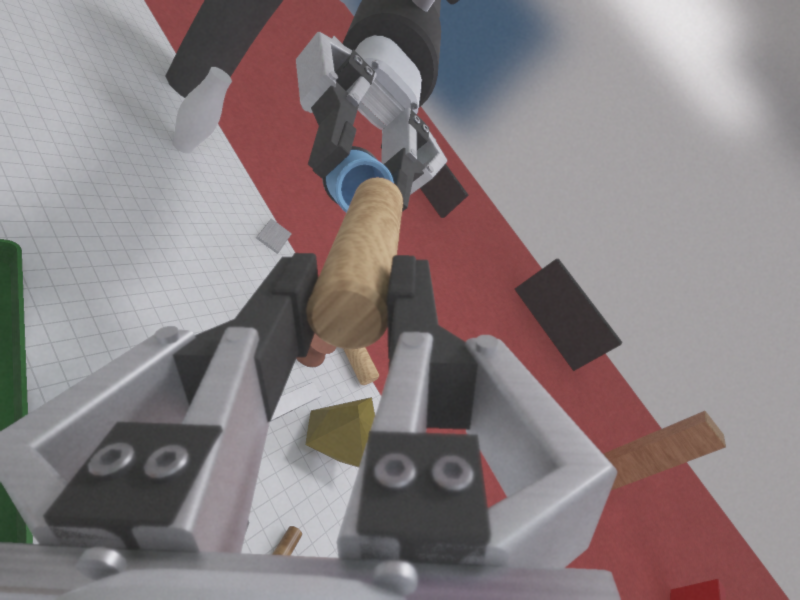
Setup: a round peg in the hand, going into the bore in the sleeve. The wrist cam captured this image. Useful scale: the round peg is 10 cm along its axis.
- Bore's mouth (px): (365, 189)
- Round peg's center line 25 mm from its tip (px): (373, 220)
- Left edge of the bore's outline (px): (342, 191)
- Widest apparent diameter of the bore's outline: 48 px
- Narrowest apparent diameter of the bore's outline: 45 px
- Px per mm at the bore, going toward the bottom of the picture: 2.0
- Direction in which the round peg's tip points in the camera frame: [0.04, -0.51, 0.86]
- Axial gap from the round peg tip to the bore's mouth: 14.6 mm
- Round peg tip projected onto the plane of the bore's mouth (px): (370, 192)
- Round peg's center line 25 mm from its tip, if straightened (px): (395, 216)
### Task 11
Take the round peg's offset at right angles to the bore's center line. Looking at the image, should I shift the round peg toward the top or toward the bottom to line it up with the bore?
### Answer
Shift it toward the top of the image.
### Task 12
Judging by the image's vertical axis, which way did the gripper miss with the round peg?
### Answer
Down
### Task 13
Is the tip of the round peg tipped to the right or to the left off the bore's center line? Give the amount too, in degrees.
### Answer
21.5° right
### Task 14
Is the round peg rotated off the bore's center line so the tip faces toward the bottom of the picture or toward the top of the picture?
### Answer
Up
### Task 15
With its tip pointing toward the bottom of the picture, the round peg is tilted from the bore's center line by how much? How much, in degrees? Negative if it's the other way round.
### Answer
-2.7
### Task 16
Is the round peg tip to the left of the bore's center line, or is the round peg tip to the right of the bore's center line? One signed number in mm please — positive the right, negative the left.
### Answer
2.4
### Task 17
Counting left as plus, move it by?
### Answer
2.4 mm
